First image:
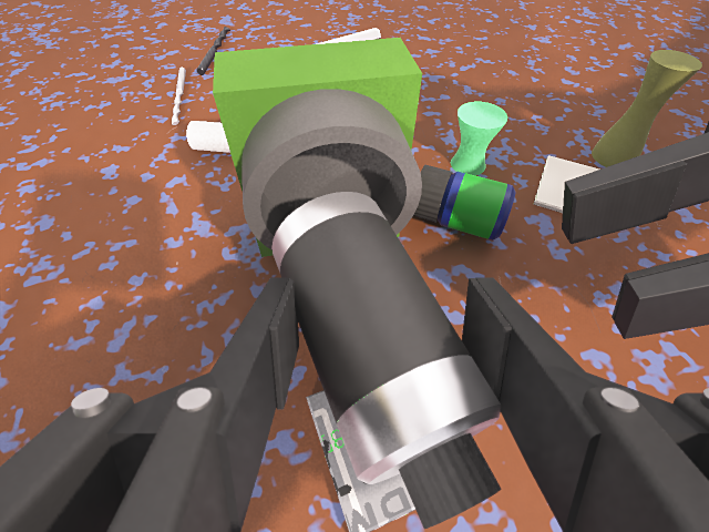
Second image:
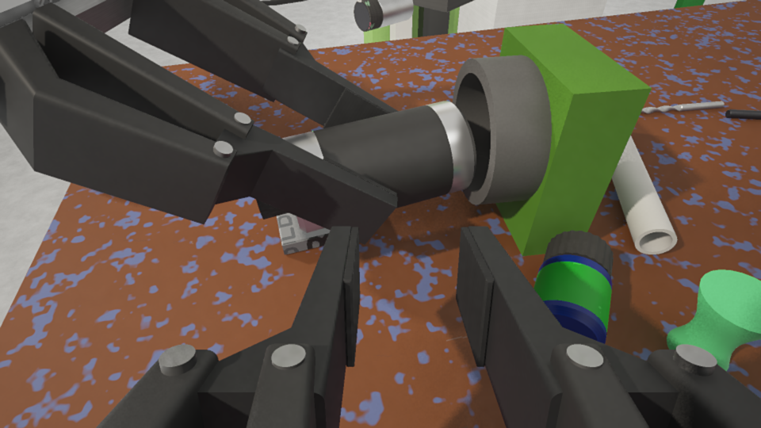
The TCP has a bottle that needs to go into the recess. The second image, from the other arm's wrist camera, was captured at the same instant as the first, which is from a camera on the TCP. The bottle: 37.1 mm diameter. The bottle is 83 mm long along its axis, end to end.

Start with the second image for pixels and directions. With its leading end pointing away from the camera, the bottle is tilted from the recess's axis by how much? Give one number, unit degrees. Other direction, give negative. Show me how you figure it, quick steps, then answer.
If it were straight, the bottle would be seen about 74° from end-on
It's seen about 66° from end-on
Its tail end leans 74 - 66 = 8° towards the camera, so its leading end points away from the camera
Answer: 8
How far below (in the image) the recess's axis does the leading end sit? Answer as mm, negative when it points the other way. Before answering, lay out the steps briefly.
Leading end at (456, 145), recess at (470, 134)
Gap along the axis ≈ 3.6 mm
Pushed straight in, it lands at (465, 144)
Its miss has a component of 9.8 px down in the image
Scale that way ≈ 2.5 px/mm
Offset = 9.8 / 2.5 = 3.9 mm
Answer: 3.9
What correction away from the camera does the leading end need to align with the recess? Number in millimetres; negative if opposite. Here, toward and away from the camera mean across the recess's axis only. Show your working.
The second image: leading end at (456, 145), recess at (470, 134)
The first image: leading end at (326, 231), recess at (335, 206)
Let g be the gap along the axis, d the offset away from the second image's camera, and s the offset downward in the second image
s ≈ 3.9 mm
In the second image it looks 5.6 mm out along the axis: 0.95 g + 0.3 d = 5.6
In the first image it looks -4.8 mm across the axis (right is positive): -0.9 d + 0.43 s = -4.8
Solving: g = 3.6 mm, d = 7.2 mm
Answer: -7.2
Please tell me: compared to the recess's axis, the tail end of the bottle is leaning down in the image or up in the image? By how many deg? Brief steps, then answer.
Leading end at (456, 145)
30 mm back along its center line: (388, 162)
If it were straight, that would be at (384, 151)
The difference has a component of 11.4 px down in the image
At about 2.49 px/mm, that's 11.4 / 2.49 = 4.6 mm
Its tail end leans asin(4.6 / 30) = 9° that way, so its leading end points up in the image
Answer: down, 9°
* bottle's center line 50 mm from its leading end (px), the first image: (394, 370)
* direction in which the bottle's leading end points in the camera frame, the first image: [-0.39, -0.76, 0.52]
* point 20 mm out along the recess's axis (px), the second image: (420, 138)
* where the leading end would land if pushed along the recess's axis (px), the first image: (324, 223)
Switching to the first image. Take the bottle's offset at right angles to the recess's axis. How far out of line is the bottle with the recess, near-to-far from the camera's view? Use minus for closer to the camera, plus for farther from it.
+6.7 mm
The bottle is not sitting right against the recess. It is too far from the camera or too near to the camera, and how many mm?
Too far from the camera, by 6.7 mm.
